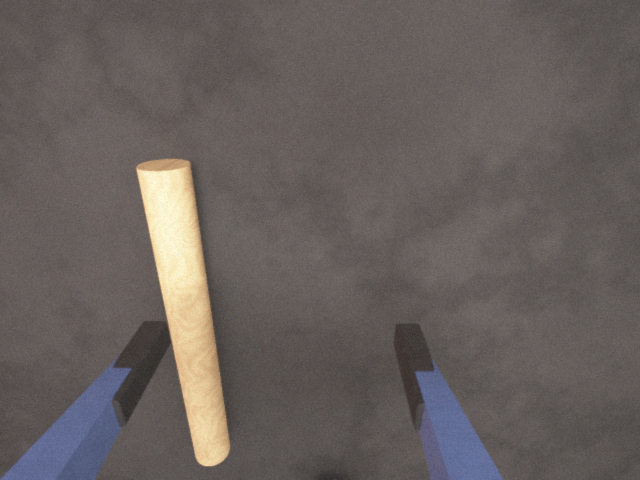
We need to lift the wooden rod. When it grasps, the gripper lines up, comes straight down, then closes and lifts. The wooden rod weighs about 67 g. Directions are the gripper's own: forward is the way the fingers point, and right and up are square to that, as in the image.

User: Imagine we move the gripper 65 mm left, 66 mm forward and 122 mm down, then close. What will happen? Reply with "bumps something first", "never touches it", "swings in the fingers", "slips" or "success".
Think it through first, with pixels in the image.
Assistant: Open fingertips: (143, 405) and (274, 407)
Their height above the table: 9 mm
Way in: clear.
The fingers overlap it by 17 mm from their tips.
Width at the pads: 25 mm
Once gripped, the pads press on it head-on.
Weight: about 67 g
Center of mass: (193, 335), 68 mm horizontally from the middle of where it's gripped
The pads can hold that.
Answer: success

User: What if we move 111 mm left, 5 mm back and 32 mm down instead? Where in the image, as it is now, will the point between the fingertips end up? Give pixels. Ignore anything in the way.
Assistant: (37, 394)

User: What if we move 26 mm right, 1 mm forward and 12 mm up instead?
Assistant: (344, 309)

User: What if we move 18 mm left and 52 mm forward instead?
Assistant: (258, 270)

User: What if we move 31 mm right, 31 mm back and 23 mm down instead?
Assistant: (357, 438)

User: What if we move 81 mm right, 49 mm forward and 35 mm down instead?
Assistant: (431, 327)

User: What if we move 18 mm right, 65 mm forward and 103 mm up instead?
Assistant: (326, 63)
